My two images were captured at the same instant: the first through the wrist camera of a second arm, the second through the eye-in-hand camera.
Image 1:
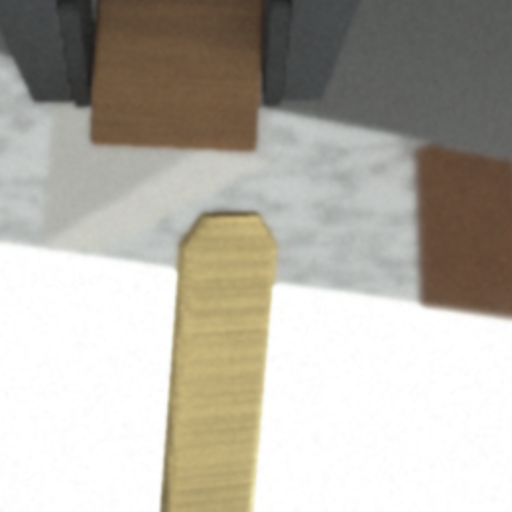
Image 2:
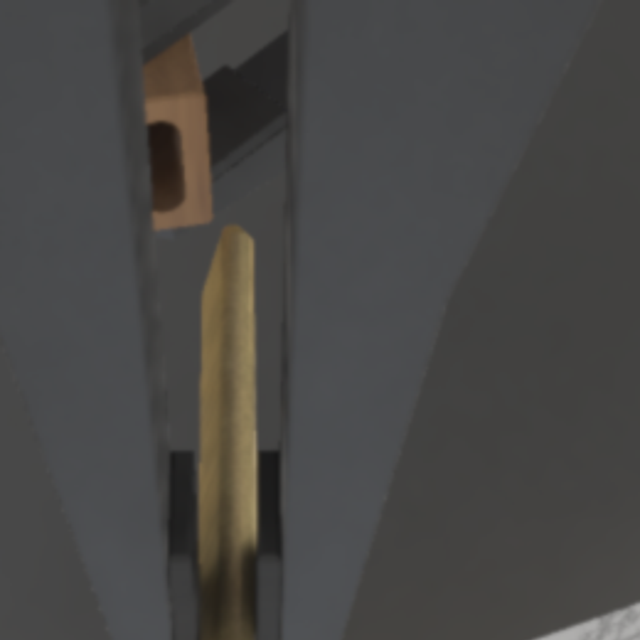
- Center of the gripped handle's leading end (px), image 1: [230, 213]
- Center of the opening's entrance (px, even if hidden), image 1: [170, 146]
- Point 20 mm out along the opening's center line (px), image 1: [163, 297]
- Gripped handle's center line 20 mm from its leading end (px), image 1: [218, 363]
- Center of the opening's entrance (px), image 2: [161, 168]
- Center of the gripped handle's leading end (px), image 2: [227, 247]
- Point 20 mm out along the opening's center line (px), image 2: [184, 283]
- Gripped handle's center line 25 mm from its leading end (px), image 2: [227, 399]
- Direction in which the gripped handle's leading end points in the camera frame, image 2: [-0.01, -0.84, 0.54]
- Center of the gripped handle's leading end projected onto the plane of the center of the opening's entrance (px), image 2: [217, 205]
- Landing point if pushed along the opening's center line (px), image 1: [233, 152]

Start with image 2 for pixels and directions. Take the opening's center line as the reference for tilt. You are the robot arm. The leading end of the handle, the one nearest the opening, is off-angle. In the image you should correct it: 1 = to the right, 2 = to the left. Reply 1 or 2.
2

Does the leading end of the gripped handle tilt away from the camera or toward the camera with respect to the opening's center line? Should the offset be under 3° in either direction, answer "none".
none

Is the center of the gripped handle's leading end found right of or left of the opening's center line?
Right

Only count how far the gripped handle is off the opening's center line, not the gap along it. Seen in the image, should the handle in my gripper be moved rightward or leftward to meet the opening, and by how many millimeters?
Leftward, 6.0 mm

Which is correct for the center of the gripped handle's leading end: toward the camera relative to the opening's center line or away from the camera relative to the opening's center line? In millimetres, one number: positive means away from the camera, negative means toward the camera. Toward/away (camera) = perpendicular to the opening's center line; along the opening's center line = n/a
8.2

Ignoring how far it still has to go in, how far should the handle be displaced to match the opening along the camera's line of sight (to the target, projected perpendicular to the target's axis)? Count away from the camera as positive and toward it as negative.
-8.2 mm

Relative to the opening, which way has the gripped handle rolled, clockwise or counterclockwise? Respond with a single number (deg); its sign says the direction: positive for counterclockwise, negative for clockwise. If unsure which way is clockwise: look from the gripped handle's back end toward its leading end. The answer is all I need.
-16

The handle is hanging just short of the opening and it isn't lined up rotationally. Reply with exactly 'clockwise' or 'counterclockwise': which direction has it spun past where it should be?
clockwise

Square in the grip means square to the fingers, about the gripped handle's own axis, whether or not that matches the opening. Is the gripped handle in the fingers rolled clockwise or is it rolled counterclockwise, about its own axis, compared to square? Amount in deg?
14° clockwise
